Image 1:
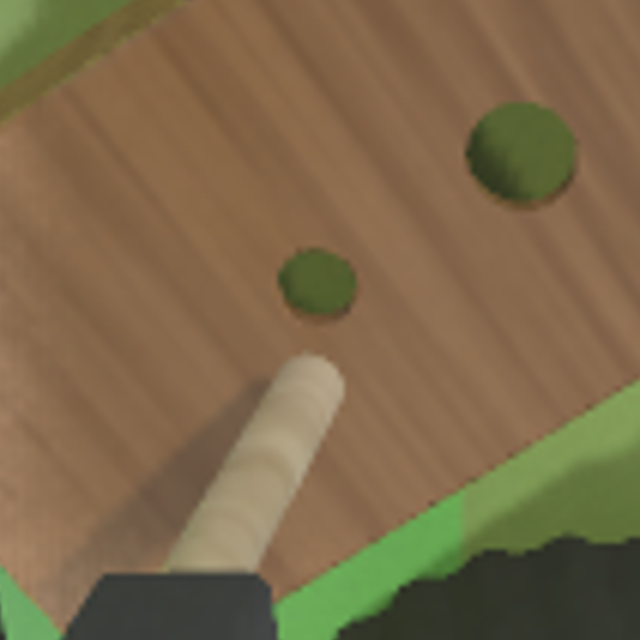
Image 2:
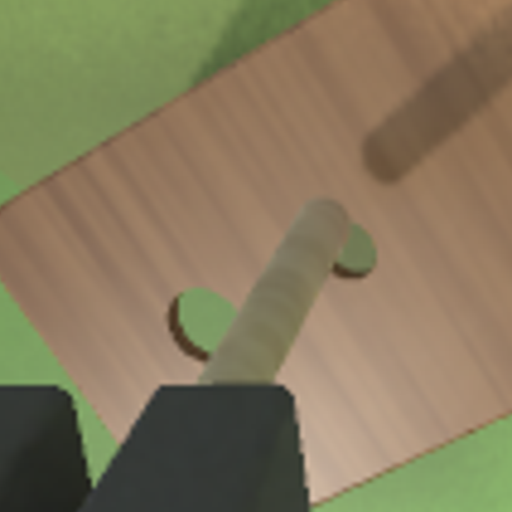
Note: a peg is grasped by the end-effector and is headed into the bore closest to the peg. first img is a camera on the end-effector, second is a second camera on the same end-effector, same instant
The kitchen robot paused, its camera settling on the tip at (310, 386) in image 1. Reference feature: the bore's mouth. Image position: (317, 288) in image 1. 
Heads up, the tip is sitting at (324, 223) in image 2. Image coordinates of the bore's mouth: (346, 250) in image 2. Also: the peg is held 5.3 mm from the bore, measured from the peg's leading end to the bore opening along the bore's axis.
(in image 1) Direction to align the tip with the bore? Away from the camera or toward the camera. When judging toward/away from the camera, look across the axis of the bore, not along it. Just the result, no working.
Toward
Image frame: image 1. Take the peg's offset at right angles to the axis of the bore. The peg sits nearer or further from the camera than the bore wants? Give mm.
Further, 4.2 mm.
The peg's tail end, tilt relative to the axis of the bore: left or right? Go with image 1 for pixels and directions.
Left
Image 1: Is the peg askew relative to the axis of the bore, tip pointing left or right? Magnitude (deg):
Right, 10°
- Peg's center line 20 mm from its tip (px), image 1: (231, 528)
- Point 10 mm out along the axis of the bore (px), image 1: (314, 349)
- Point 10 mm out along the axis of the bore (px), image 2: (295, 298)
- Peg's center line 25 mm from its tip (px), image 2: (241, 370)
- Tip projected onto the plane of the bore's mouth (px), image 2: (350, 200)
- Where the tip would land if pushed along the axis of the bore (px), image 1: (312, 353)
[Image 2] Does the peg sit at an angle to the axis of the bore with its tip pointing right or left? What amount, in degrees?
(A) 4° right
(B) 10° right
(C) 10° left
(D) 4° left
C
